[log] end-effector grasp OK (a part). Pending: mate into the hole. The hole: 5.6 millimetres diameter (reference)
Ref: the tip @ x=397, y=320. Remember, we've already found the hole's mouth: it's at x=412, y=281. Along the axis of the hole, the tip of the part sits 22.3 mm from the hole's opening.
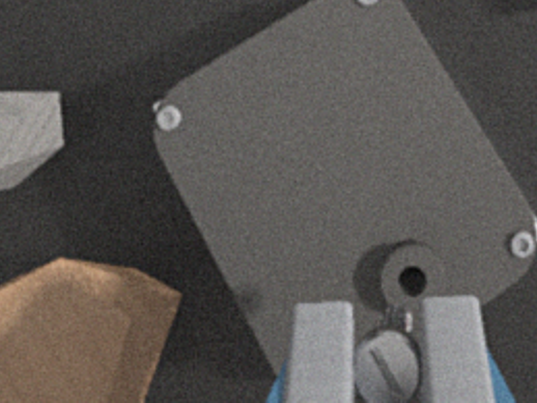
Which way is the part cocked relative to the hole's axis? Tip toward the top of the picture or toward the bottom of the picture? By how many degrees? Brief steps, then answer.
Tip at x=397, y=320
20 mm back along its center line: x=388, y=364
If it were straight, that would be at x=401, y=368
The difference has a component of 3.9 px toward the top of the picture
At about 8.23 px/mm, that's 3.9 / 8.23 = 0.5 mm
Its back end leans asin(0.5 / 20) = 1° that way, so its tip points toward the bottom of the picture
=> down, 1°
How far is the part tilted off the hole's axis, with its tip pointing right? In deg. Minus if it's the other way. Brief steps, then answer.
Tip at x=397, y=320
20 mm back along its center line: x=388, y=364
If it were straight, that would be at x=401, y=368
The difference has a component of 13.5 px left
At about 7.34 px/mm, that's 13.5 / 7.34 = 1.8 mm
Its back end leans asin(1.8 / 20) = 5° that way, so its tip points right
=> 5
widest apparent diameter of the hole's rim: 32 px
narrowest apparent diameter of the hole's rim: 29 px
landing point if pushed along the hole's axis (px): x=394, y=283
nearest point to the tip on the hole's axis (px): x=418, y=318
